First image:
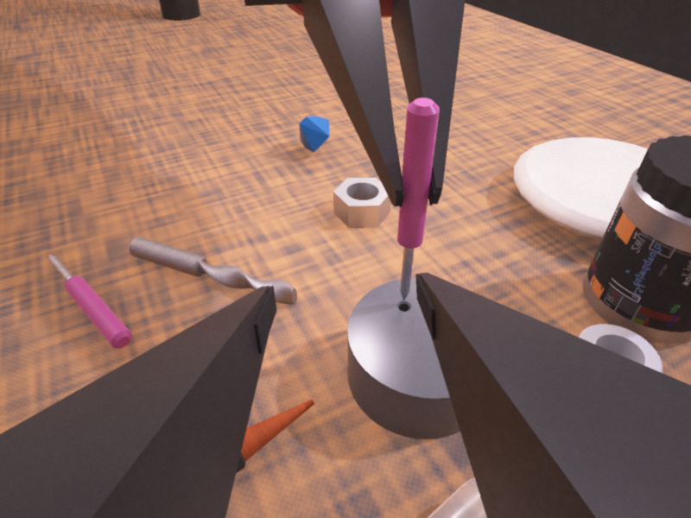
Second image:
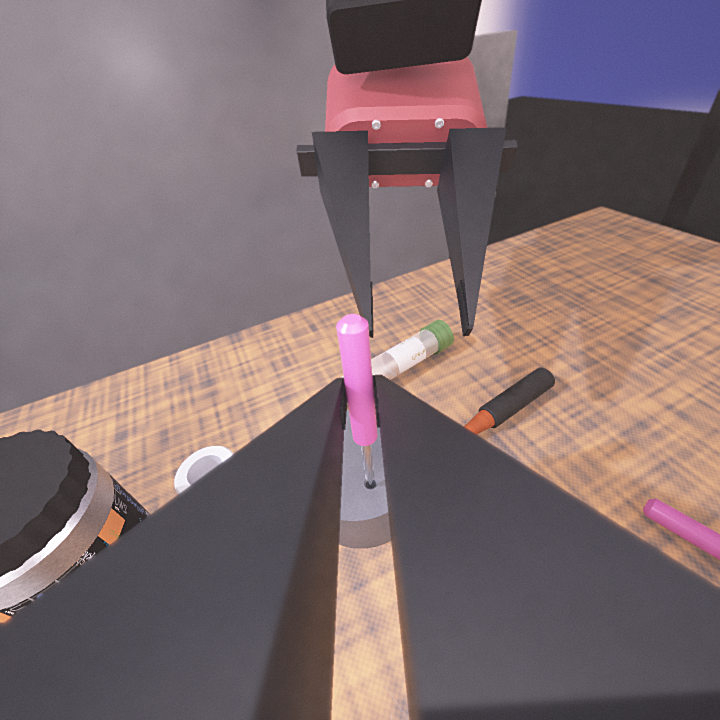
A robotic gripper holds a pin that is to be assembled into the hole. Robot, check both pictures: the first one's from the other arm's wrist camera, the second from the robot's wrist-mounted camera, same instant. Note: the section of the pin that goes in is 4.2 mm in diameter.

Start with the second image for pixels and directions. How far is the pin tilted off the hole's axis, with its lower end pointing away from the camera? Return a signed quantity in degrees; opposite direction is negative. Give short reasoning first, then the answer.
If it were straight, the pin would be seen about 30° from end-on
It's seen about 32° from end-on
Its top leans 32 - 30 = 2° away from the camera, so its lower end points toward the camera
Final answer: -2
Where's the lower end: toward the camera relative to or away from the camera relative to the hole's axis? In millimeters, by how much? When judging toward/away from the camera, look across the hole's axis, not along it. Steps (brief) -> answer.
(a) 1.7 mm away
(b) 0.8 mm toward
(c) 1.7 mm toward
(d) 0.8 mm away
The second image: lower end at (370, 484), hole at (370, 483)
The first image: lower end at (403, 300), hole at (404, 306)
Let g be the gap along the axis, d the offset away from the second image's camera, and s the offset to the right in the second image
s ≈ -0.2 mm
In the second image it looks -0.5 mm out along the axis: 0.5 g + 0.86 d = -0.5
In the first image it looks 2.6 mm out along the axis: 0.69 g - 0.68 d - 0.25 s = 2.6
Solving: g = 2.0 mm, d = -1.7 mm
Final answer: c
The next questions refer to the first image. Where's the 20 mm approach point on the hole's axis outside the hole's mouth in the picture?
(408, 272)
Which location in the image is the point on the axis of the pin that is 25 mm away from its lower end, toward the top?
(408, 258)
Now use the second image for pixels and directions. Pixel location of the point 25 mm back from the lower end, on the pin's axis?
(366, 450)
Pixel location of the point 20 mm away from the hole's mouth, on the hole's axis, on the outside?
(366, 458)
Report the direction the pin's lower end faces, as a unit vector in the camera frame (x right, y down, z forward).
[0.08, 0.77, 0.63]
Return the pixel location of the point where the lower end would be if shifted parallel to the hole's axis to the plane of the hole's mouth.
(371, 486)
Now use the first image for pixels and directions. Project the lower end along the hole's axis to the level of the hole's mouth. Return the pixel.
(403, 303)
